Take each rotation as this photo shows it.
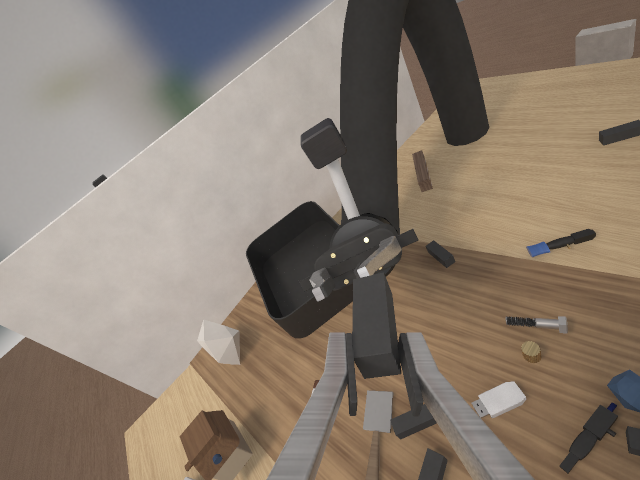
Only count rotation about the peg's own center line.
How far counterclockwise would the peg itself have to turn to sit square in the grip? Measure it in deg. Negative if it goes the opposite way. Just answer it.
-21
